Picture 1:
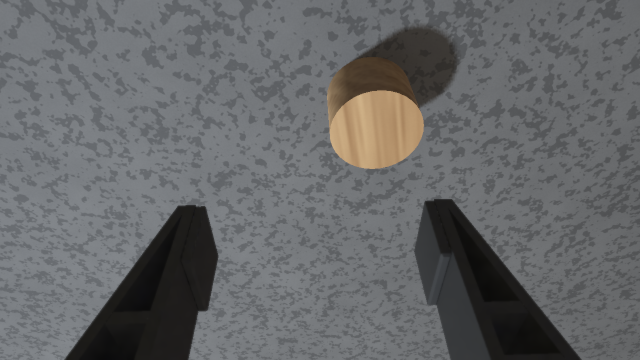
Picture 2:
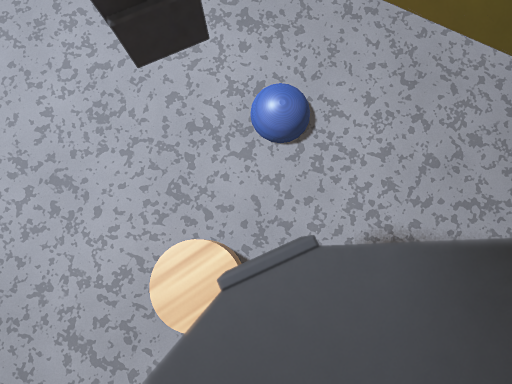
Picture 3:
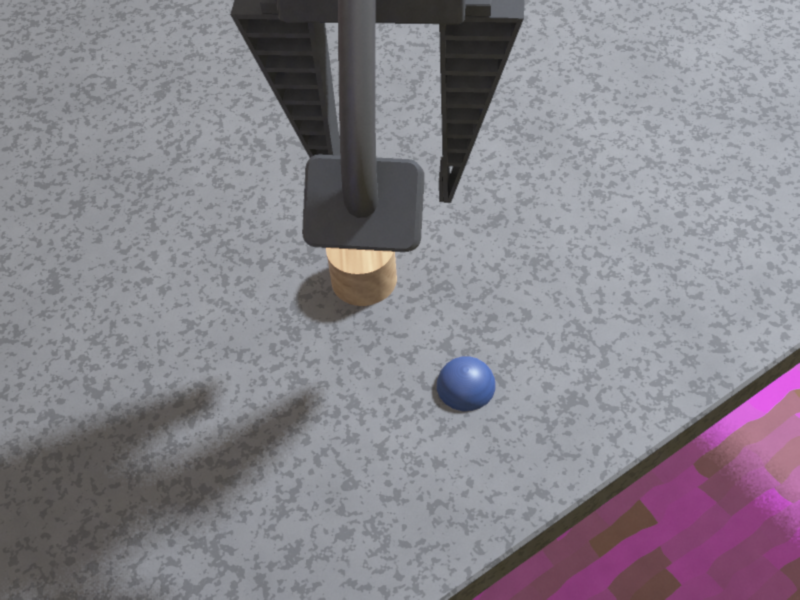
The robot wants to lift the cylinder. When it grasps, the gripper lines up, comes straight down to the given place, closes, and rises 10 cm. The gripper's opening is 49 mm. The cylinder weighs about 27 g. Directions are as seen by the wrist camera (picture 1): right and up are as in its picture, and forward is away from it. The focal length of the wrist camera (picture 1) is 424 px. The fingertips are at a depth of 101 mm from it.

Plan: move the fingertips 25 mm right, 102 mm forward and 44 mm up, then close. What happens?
It's held firmly, and lifts cleanly.

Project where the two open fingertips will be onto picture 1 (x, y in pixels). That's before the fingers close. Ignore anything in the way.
[318, 113] and [420, 110]

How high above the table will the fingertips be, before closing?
15 mm

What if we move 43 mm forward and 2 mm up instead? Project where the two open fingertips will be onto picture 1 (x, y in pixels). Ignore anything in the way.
[245, 211] and [389, 208]

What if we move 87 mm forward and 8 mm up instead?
[262, 189] and [373, 187]
